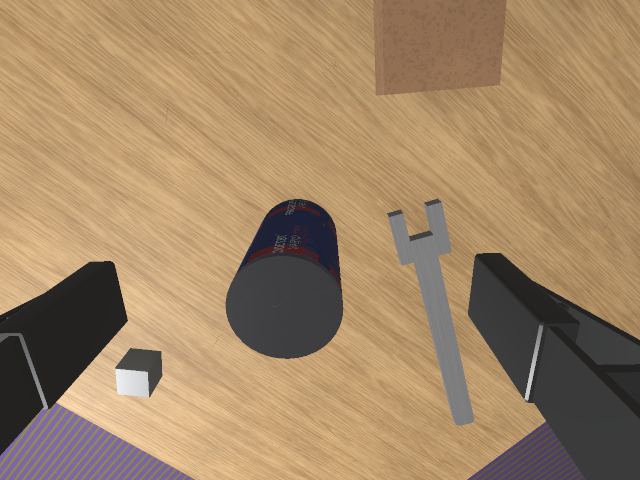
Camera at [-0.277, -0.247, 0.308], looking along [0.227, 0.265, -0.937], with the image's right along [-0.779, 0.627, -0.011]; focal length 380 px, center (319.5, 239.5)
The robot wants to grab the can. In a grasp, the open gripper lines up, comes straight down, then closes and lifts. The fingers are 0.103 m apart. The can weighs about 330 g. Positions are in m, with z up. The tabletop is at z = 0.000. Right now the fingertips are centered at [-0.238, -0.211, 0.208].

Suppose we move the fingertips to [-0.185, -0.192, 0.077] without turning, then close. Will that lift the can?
Yes

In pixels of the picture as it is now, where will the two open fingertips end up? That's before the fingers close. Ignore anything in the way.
[190, 262] and [345, 258]
